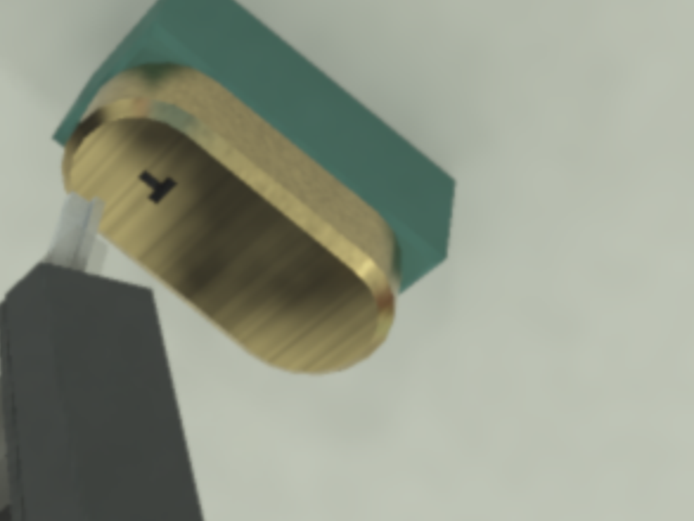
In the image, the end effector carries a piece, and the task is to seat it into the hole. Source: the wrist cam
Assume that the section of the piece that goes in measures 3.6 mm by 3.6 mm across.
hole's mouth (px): (154,184)
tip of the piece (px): (82,202)
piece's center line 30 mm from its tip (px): (18,404)
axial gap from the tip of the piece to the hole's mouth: 12 mm
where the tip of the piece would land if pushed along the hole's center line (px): (110,153)
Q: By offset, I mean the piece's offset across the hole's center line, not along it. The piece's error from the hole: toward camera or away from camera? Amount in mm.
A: Toward camera, 1 mm.
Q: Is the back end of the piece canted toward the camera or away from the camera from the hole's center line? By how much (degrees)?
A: away, 8.6°
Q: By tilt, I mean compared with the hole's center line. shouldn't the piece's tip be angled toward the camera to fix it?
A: no
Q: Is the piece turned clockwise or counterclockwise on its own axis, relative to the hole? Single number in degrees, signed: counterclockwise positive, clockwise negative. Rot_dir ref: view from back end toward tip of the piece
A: -0.3
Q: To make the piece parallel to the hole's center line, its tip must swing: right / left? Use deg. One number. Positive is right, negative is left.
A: 7.6
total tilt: 11.5°
